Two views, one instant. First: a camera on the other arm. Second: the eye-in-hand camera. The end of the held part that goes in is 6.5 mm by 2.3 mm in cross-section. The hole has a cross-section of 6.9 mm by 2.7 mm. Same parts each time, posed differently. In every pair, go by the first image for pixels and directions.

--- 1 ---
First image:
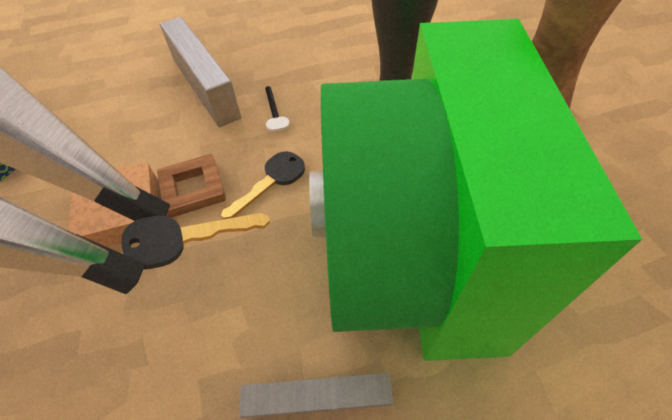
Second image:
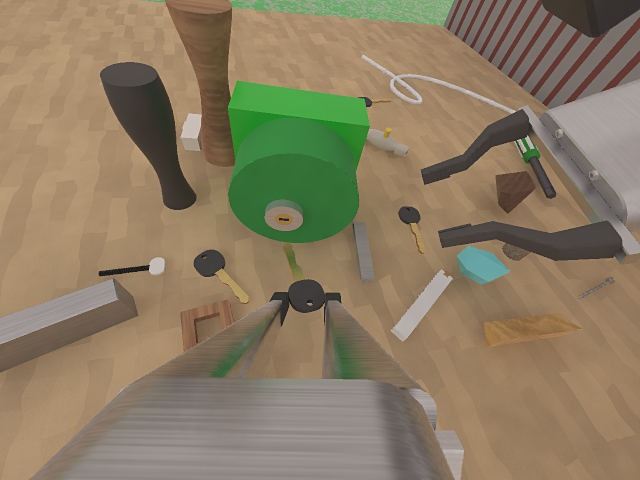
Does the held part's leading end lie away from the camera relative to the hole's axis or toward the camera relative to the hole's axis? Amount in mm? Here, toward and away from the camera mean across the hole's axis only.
2.1 mm away

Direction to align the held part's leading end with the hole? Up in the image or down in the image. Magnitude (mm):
5.2 mm up

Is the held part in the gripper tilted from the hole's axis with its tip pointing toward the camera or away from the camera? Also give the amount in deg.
20.1 degrees away

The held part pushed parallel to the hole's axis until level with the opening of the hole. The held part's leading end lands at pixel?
[312, 217]

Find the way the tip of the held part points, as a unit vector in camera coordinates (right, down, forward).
[0.92, -0.18, 0.34]

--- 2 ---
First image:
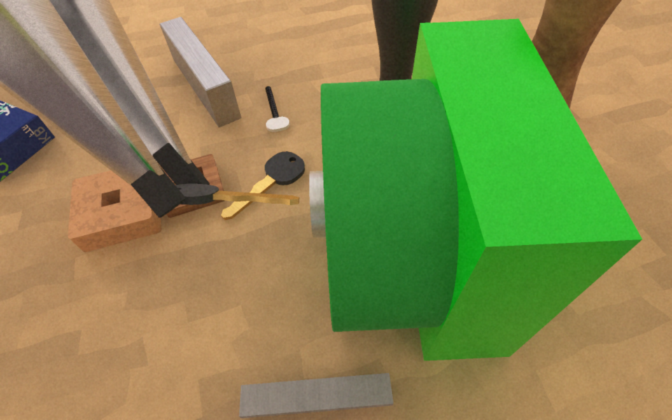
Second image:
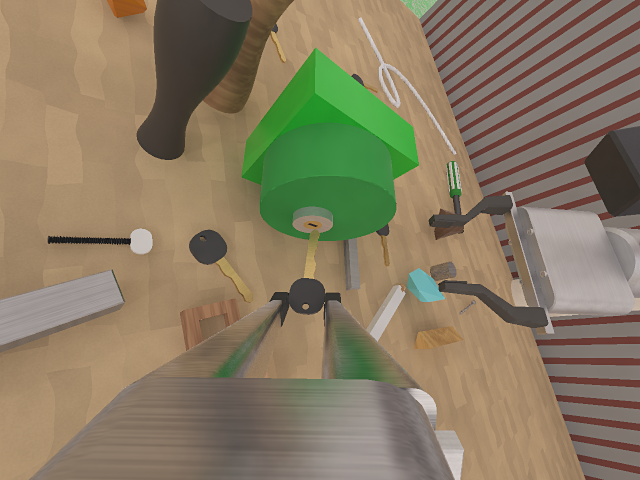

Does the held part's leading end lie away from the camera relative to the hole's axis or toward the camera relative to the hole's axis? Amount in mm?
2.6 mm toward

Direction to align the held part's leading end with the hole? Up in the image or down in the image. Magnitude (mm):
1.8 mm down

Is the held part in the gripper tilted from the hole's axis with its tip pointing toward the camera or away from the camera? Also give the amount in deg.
4.4 degrees toward

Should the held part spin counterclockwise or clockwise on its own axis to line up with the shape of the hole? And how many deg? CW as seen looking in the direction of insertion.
38.0 degrees clockwise

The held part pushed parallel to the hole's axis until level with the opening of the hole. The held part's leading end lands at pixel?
[311, 200]

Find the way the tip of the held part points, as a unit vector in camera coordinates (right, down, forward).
[1.00, 0.07, -0.07]

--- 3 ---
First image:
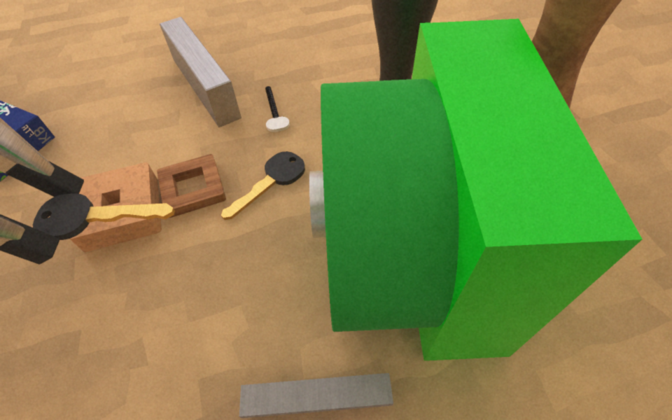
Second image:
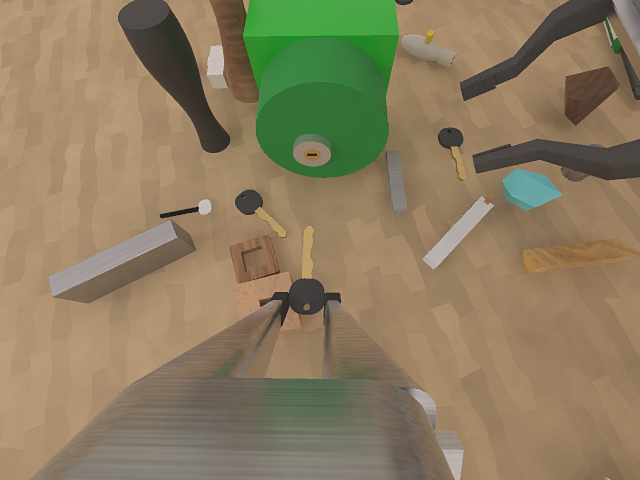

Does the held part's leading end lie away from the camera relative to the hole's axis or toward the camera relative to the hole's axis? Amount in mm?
0.0 mm

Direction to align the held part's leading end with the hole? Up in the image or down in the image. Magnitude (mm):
0.0 mm

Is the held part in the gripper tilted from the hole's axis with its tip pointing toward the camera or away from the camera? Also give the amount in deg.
0.0 degrees

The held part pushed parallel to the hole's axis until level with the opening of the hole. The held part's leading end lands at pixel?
[311, 204]

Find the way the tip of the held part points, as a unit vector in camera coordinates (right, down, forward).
[1.00, -0.05, 0.00]

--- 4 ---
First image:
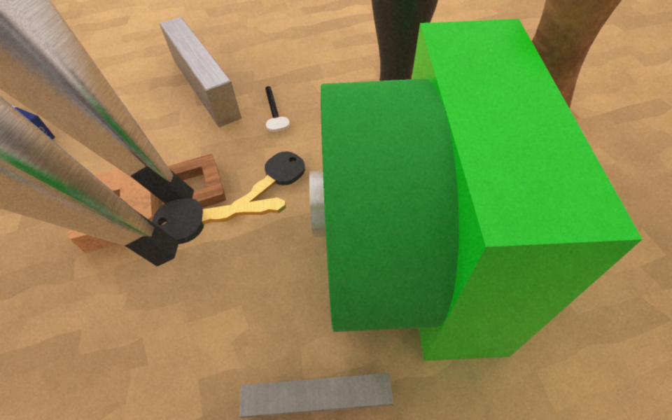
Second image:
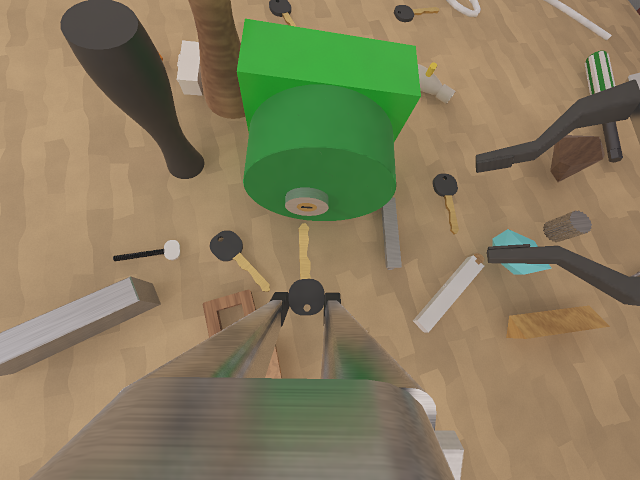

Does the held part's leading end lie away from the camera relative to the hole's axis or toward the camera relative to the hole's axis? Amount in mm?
1.3 mm away

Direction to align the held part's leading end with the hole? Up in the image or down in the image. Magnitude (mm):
0.6 mm down

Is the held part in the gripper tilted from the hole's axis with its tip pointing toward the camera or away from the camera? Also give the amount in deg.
0.3 degrees toward

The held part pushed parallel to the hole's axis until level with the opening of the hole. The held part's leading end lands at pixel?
[312, 203]

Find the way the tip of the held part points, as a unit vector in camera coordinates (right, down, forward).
[0.99, -0.16, 0.00]
